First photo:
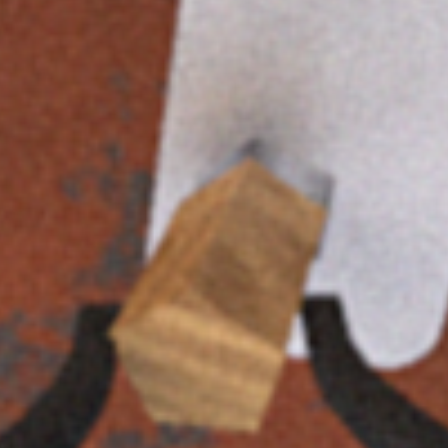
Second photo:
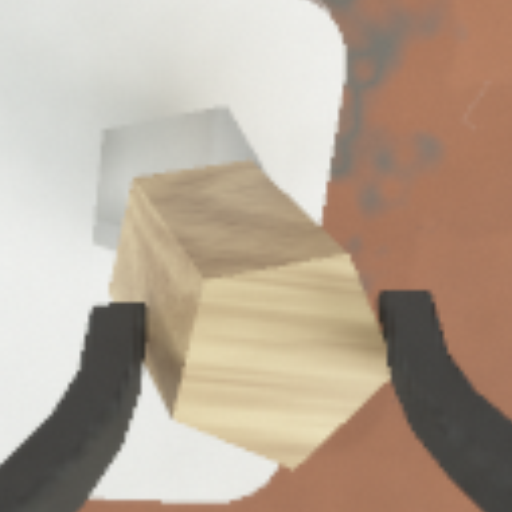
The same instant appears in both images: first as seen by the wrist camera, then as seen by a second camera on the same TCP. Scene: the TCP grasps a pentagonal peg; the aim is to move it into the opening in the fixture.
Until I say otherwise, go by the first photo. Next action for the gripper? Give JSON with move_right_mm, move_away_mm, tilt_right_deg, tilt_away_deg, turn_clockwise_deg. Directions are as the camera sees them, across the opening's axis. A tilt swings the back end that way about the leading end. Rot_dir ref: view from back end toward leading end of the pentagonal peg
{"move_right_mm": 2.2, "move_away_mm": 3.1, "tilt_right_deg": 11, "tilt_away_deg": -5, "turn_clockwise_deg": -7}
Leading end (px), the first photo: (253, 227)
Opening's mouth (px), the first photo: (264, 210)
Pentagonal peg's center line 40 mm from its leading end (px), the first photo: (208, 341)
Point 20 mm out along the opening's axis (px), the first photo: (263, 251)
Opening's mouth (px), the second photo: (182, 195)
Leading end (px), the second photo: (200, 245)
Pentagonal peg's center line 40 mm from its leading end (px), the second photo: (268, 337)
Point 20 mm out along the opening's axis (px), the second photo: (187, 242)
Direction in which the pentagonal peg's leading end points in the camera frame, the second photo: [-0.36, -0.29, 0.89]
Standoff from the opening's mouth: 14.8 mm
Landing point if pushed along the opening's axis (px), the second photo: (196, 210)
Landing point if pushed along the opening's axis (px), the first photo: (254, 197)
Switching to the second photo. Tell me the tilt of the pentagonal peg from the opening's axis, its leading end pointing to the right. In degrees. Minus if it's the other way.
-11
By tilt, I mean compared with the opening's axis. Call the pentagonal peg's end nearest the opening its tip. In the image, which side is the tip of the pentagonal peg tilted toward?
Left
